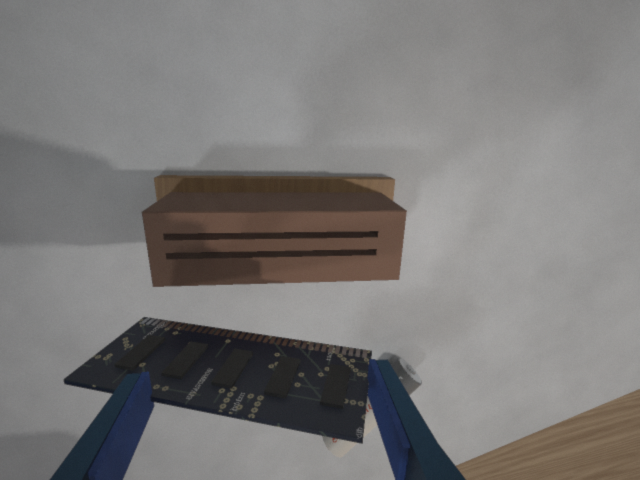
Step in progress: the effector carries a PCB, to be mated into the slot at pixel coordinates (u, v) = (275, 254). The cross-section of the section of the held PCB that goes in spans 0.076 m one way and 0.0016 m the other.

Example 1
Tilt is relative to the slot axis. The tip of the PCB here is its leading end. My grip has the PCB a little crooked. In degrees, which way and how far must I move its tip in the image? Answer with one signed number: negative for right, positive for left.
18°
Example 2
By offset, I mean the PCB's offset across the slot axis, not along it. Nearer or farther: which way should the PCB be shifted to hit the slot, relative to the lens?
Nearer
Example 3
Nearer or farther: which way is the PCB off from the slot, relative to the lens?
Farther
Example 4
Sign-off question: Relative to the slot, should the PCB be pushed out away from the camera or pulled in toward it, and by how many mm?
In toward the camera, 18 mm
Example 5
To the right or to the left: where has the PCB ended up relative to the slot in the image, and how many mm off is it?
To the left, 6 mm
